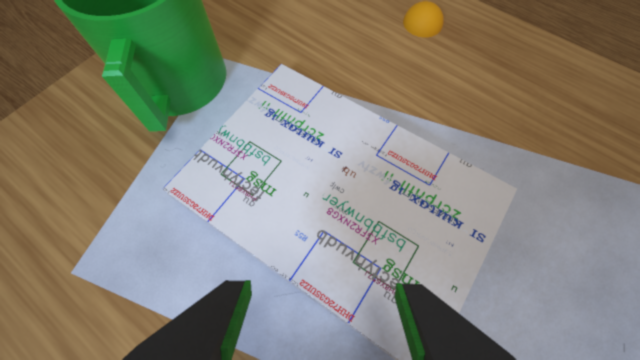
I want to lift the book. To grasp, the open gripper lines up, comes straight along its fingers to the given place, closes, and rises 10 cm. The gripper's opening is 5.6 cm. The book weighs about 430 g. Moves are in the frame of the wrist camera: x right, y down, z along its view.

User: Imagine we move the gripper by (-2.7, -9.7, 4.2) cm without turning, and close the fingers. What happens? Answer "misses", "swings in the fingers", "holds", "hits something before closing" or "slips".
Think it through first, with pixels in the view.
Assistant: Open fingertips: (215, 74) and (323, 76)
Their height above the table: 8.8 cm
Way in: clear.
Between the pads: nothing. They close 9.1 cm to the side of it.
Answer: misses
